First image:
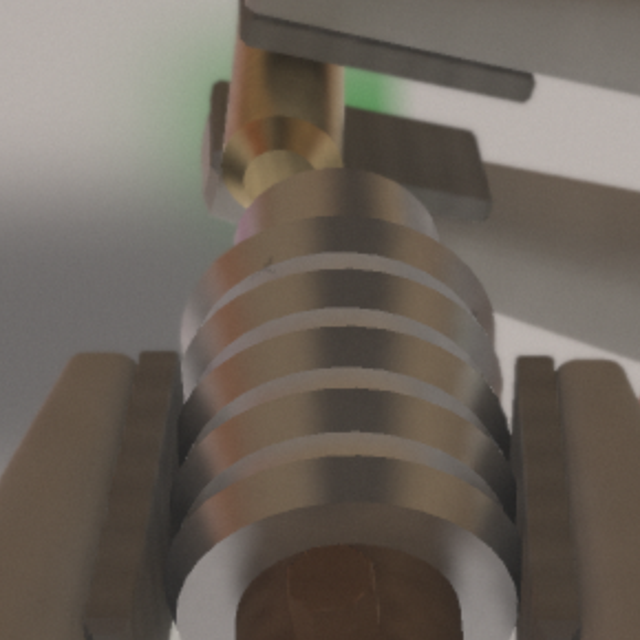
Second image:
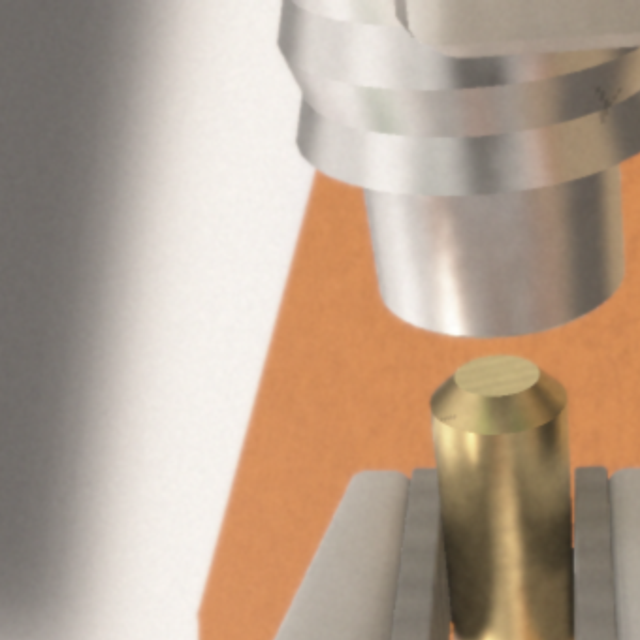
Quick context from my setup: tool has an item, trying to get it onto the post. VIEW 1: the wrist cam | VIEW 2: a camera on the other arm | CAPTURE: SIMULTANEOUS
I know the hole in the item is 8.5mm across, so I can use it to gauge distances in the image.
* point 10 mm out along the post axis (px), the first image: [275, 275]
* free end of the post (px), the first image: [281, 182]
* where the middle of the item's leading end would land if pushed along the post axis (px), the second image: [511, 405]
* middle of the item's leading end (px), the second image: [503, 280]
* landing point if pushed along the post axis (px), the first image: [338, 183]
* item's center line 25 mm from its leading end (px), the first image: [346, 555]

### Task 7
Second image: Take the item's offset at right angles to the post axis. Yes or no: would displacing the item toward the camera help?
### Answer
No

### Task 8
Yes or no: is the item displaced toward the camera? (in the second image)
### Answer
Yes
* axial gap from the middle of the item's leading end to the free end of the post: 7.4 mm
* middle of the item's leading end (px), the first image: [337, 250]
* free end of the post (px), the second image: [497, 375]

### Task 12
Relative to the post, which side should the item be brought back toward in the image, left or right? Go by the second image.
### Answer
Left

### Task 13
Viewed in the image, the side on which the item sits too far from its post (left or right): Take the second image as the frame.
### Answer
Right

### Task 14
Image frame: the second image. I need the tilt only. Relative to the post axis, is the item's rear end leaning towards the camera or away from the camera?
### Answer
towards

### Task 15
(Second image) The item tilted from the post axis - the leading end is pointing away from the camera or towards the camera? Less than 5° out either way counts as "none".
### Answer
none
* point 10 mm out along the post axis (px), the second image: [485, 205]
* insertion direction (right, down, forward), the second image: [0.02, 0.81, 0.58]
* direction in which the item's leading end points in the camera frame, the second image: [0.06, 0.79, 0.61]

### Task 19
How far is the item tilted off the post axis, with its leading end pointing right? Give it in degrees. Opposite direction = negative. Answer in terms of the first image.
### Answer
-2

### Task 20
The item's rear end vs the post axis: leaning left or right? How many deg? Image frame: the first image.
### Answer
right, 2°
